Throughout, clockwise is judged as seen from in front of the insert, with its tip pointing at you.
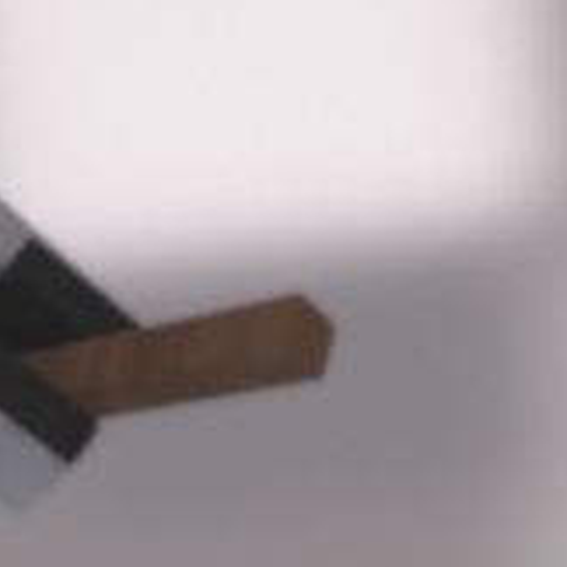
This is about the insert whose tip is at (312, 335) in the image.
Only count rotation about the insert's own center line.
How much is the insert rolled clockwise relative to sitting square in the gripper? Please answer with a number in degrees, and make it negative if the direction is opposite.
-18

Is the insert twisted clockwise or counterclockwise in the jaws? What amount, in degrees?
counterclockwise, 18°
